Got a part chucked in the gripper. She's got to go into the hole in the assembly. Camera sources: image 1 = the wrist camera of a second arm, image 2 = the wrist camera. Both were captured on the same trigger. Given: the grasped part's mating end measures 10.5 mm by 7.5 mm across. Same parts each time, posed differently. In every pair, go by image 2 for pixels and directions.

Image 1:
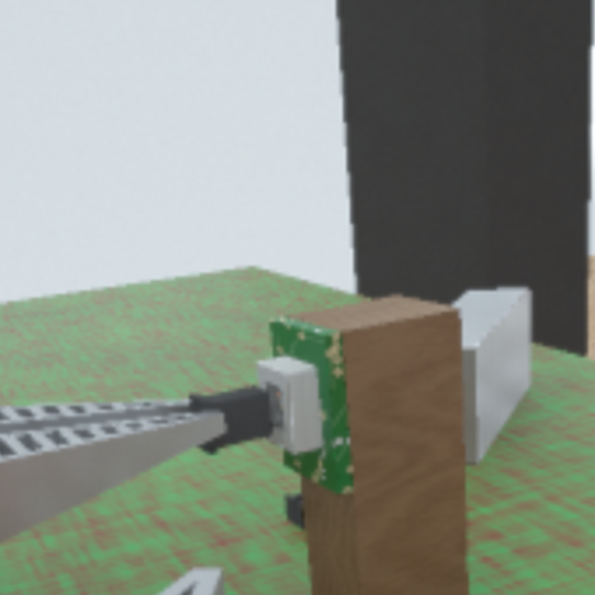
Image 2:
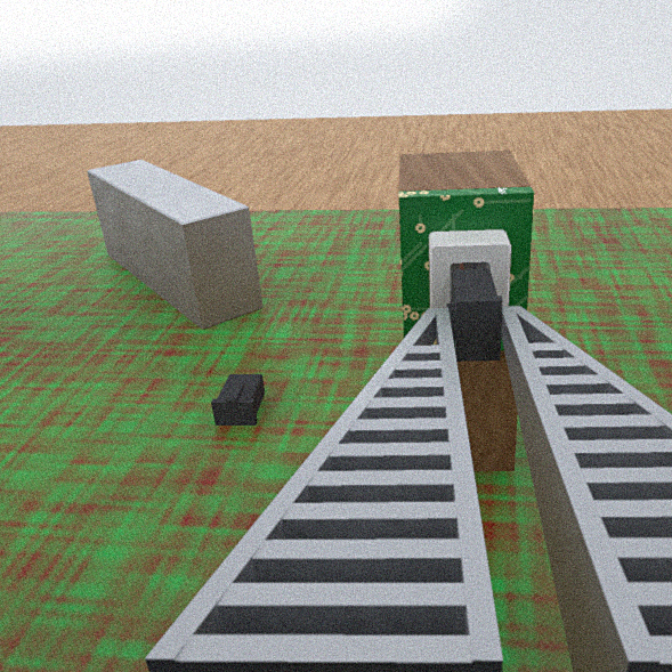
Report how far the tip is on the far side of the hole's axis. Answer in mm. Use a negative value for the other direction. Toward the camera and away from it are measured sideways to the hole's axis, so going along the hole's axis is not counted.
0
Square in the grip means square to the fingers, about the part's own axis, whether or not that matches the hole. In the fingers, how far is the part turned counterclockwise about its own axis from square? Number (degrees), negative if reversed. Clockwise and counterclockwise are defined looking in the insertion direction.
0
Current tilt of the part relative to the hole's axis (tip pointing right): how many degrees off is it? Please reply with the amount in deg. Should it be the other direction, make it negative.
0

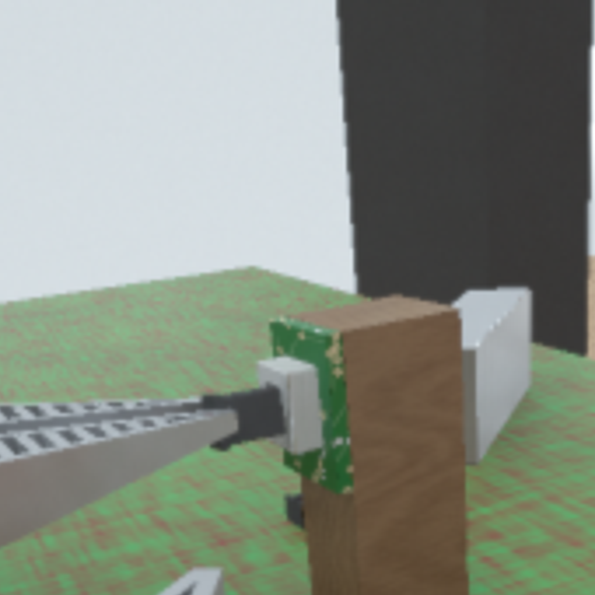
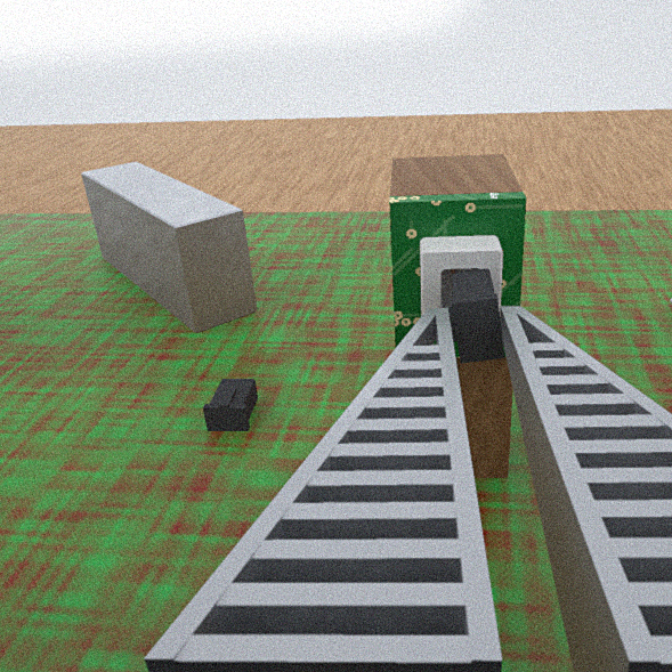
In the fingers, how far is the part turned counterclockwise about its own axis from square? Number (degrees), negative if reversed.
8
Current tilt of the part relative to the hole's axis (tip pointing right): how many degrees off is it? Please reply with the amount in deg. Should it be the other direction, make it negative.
2

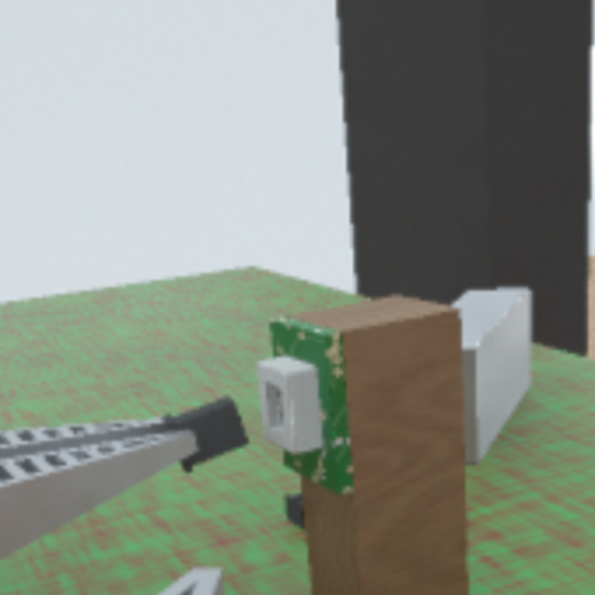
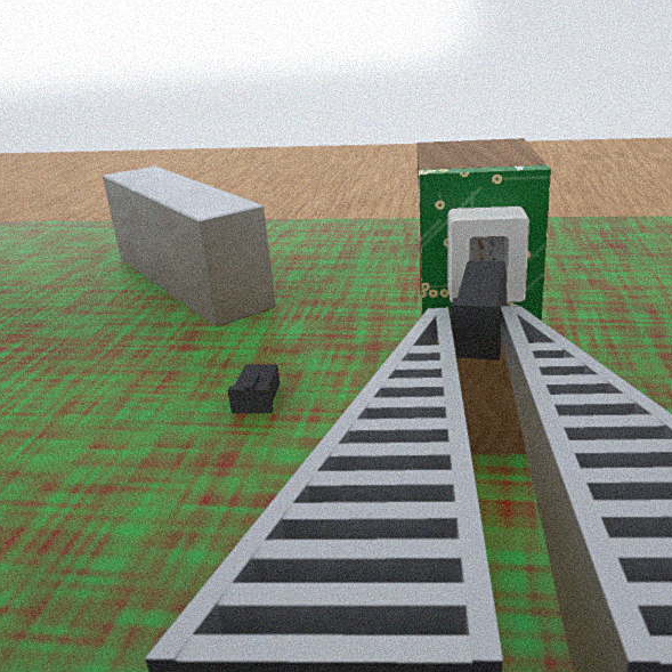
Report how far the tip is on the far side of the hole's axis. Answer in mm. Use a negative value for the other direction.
1
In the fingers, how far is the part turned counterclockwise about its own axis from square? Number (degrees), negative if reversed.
5
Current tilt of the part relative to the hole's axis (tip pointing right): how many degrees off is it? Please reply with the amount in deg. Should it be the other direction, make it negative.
16

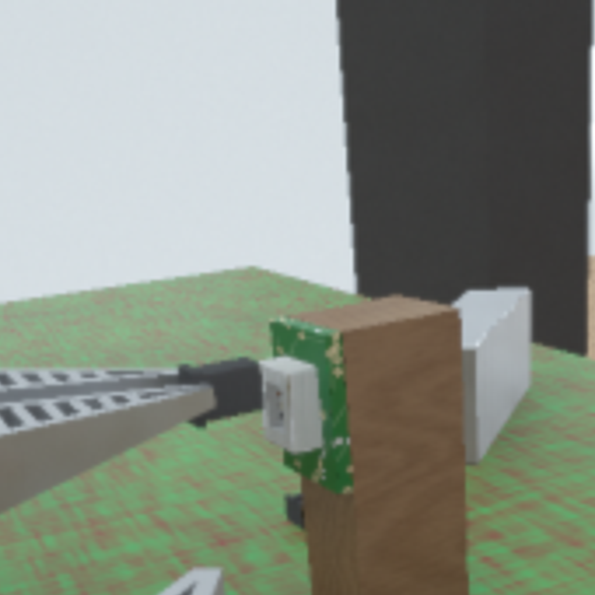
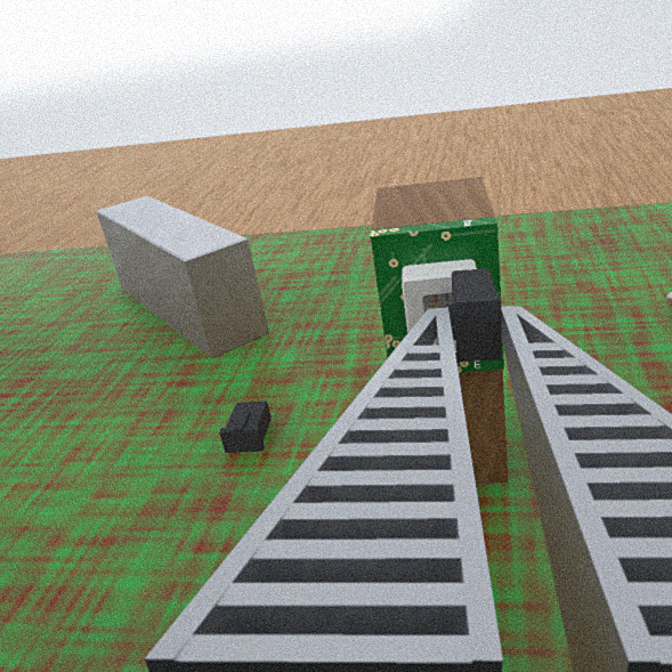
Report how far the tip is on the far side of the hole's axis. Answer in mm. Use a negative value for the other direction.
-8
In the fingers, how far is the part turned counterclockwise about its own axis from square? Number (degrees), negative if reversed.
2
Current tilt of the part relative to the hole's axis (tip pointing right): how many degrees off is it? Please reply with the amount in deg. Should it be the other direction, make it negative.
0

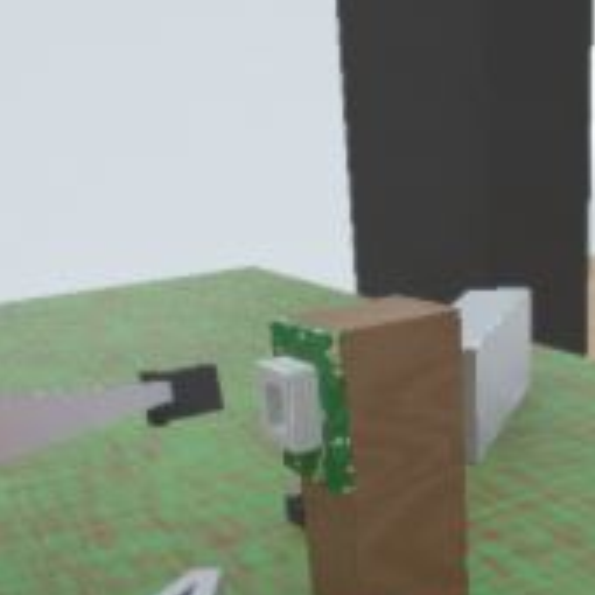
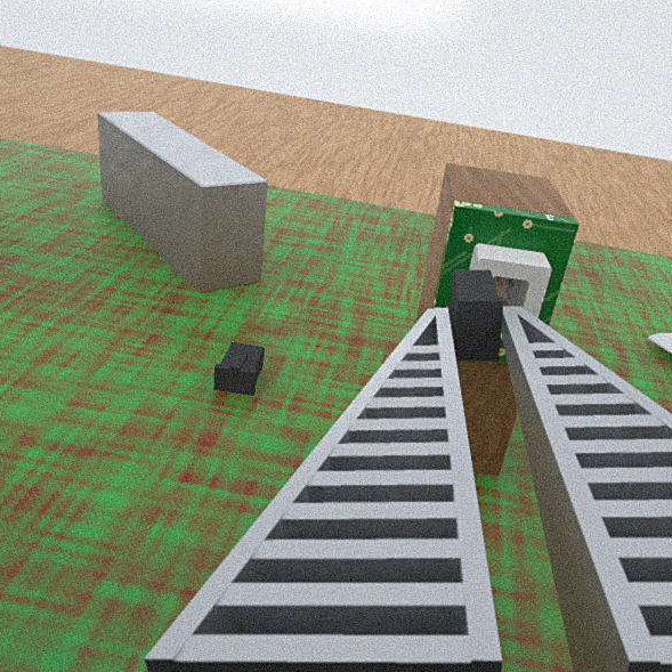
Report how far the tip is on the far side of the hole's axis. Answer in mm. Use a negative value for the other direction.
-9
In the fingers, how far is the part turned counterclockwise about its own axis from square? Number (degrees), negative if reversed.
-2
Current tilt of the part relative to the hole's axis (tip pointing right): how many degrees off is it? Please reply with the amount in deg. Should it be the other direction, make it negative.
0
